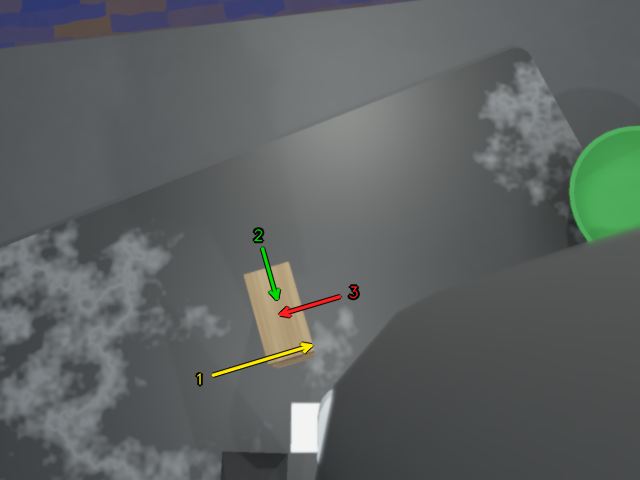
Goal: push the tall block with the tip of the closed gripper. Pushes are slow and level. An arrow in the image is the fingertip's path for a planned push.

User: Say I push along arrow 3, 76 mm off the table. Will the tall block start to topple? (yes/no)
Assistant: yes
